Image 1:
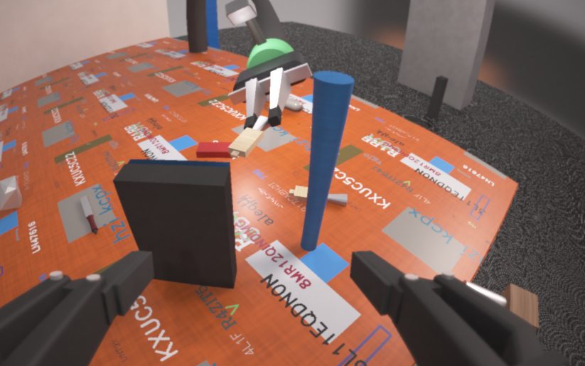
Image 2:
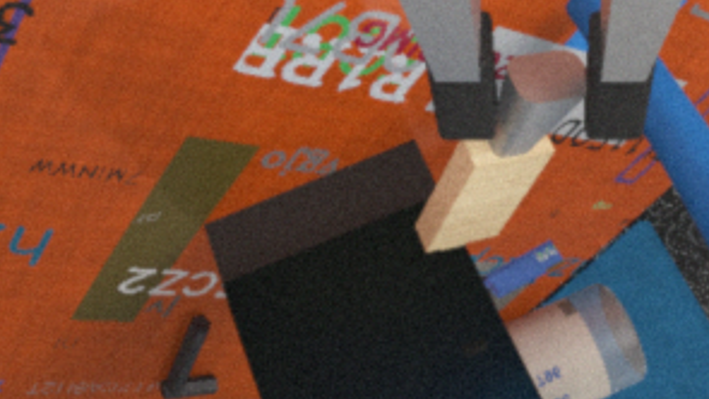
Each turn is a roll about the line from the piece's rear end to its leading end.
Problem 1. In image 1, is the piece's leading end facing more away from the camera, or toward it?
toward
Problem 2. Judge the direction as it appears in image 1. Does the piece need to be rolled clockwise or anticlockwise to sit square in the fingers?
anticlockwise
